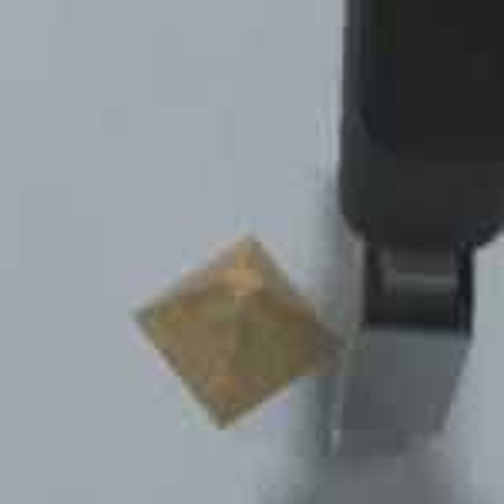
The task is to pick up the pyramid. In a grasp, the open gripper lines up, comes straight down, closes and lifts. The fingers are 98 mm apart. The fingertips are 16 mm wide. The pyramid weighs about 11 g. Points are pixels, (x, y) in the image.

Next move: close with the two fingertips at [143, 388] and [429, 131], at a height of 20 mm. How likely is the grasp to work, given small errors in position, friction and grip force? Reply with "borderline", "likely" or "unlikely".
borderline
